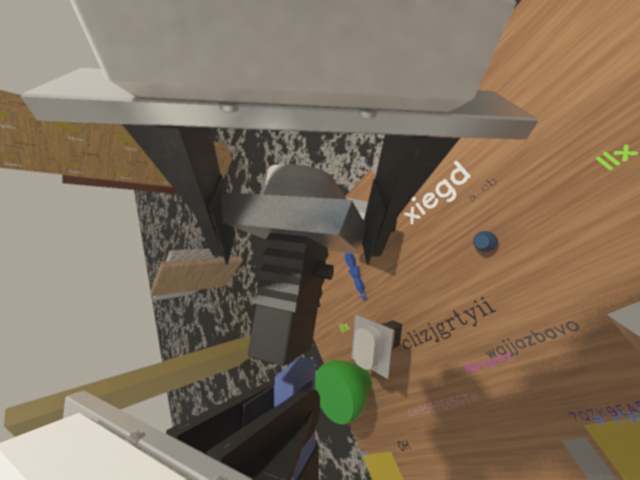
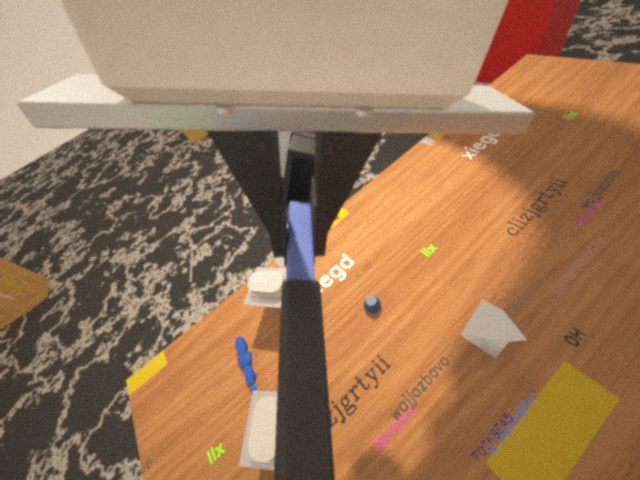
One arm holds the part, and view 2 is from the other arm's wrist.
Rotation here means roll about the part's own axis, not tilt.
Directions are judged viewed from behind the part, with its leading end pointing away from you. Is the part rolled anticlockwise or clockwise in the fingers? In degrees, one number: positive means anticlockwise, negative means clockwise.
-22
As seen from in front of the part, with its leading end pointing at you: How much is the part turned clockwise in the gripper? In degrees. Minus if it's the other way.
-22
